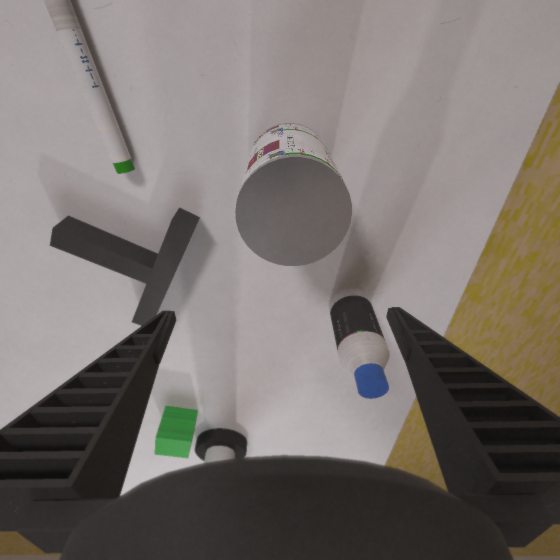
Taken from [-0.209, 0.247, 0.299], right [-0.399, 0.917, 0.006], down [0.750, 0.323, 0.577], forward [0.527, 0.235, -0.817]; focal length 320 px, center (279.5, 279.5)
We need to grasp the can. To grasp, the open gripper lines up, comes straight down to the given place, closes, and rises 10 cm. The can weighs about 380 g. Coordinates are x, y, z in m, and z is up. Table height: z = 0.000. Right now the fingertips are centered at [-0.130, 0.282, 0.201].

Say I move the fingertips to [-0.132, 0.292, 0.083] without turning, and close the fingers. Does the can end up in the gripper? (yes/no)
yes

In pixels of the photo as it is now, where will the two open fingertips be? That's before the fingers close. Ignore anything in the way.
[233, 207] and [354, 205]
